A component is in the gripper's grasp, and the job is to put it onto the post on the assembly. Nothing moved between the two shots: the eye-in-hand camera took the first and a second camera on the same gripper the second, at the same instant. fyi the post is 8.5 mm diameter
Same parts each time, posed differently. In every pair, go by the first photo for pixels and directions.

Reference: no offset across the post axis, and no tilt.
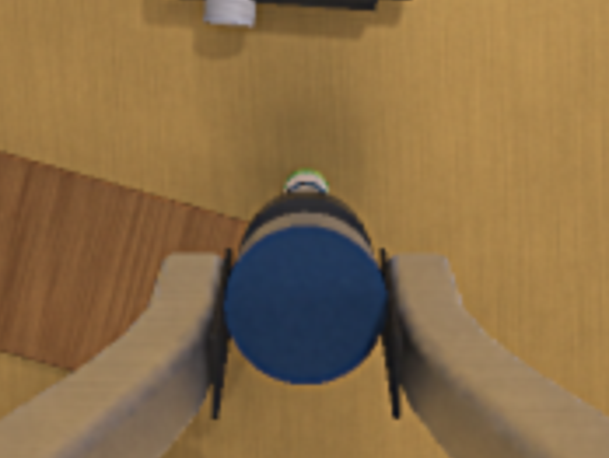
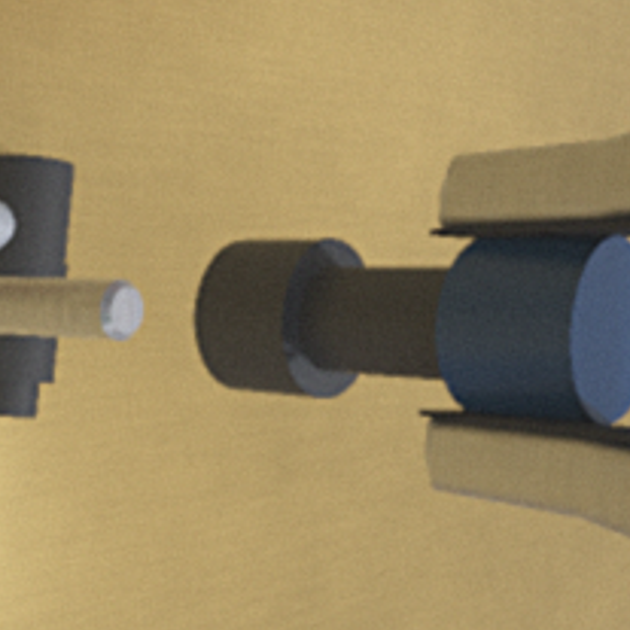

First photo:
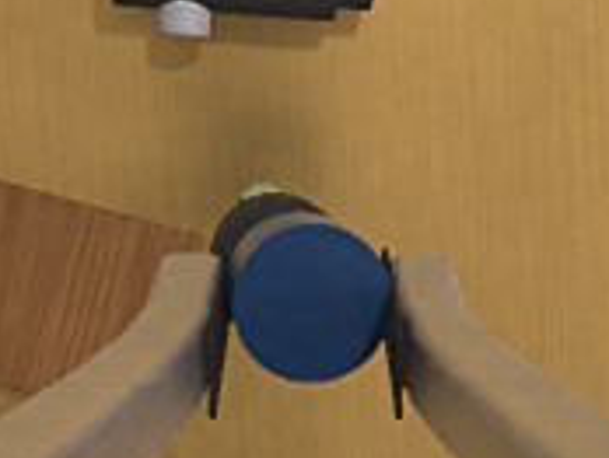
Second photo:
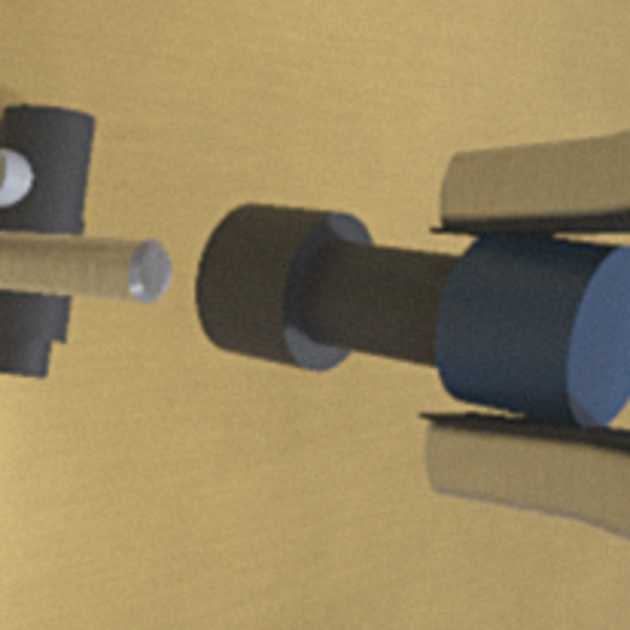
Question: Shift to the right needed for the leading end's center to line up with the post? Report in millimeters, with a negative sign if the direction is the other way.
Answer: 0.0

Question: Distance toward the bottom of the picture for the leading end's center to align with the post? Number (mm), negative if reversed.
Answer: 1.8

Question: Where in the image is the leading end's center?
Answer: [274, 256]

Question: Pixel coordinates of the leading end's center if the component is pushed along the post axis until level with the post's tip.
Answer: [272, 245]

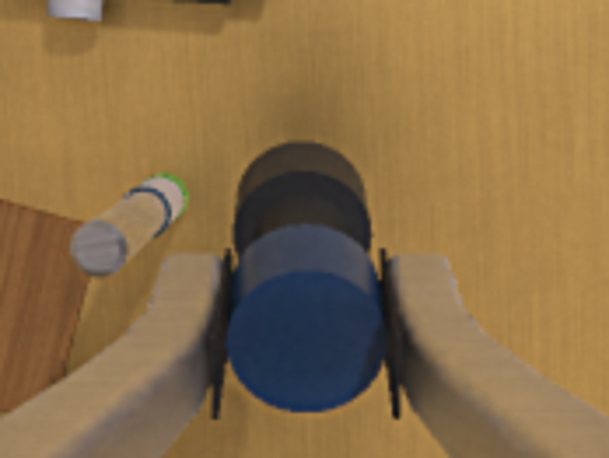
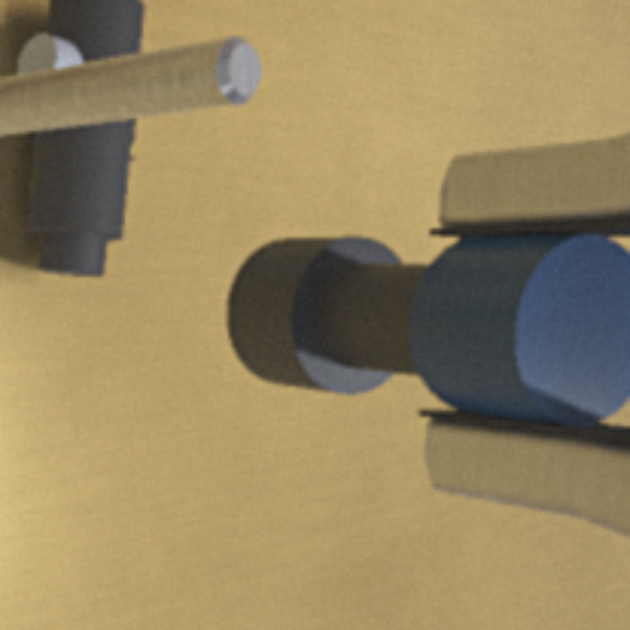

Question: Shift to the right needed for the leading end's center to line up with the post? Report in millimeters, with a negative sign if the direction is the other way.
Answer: -29.9

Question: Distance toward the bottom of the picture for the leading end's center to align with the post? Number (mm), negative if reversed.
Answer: 7.3

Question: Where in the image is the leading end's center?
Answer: [301, 202]

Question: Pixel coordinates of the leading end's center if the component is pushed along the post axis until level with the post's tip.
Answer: [301, 200]

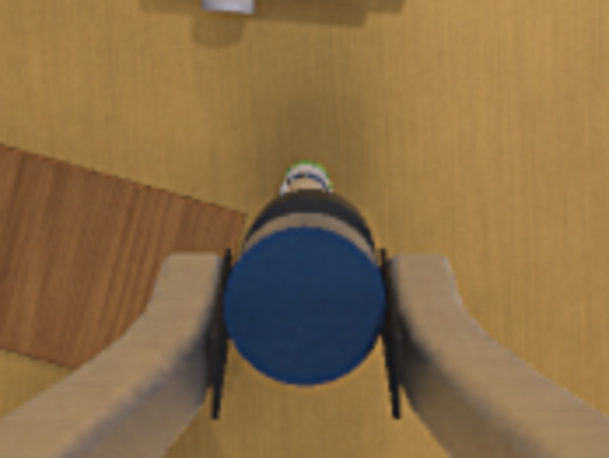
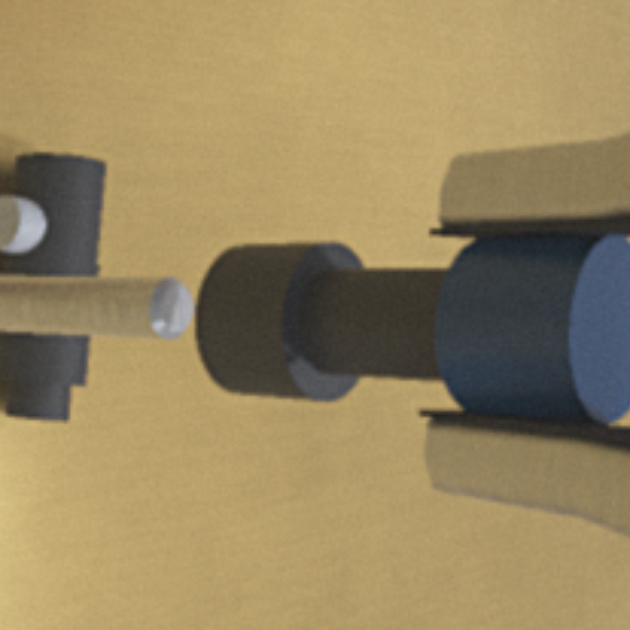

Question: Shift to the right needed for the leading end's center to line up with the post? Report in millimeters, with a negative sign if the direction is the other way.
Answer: -1.2

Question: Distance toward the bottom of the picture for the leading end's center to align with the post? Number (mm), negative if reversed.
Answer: -1.8

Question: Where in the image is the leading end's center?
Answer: [309, 252]

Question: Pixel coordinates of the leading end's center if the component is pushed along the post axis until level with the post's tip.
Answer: [310, 242]
